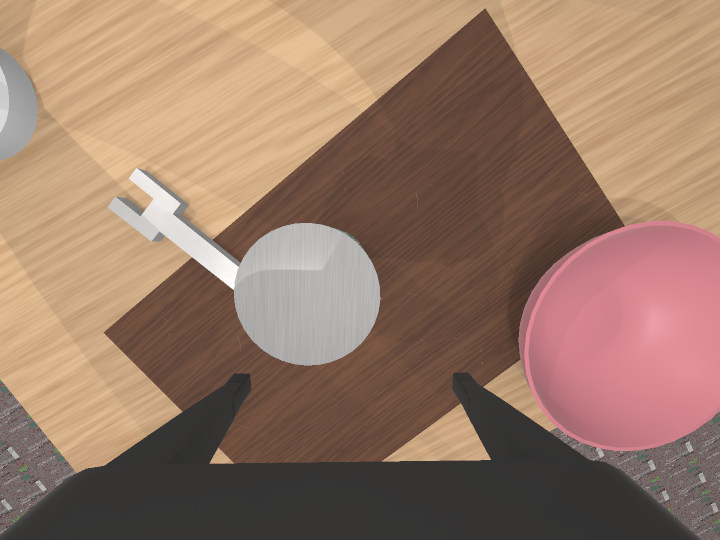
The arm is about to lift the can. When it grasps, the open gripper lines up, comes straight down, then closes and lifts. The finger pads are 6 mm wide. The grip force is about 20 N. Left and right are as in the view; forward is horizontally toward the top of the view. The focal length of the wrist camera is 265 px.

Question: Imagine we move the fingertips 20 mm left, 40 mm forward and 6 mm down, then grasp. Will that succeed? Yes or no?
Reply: Yes

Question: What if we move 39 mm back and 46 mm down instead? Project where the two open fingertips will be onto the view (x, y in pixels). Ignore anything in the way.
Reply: [282, 398] and [423, 397]

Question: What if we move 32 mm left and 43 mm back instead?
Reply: [186, 469] and [380, 466]

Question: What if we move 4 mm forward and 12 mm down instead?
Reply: [259, 361] and [444, 360]

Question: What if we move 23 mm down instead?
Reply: [267, 358] and [436, 357]
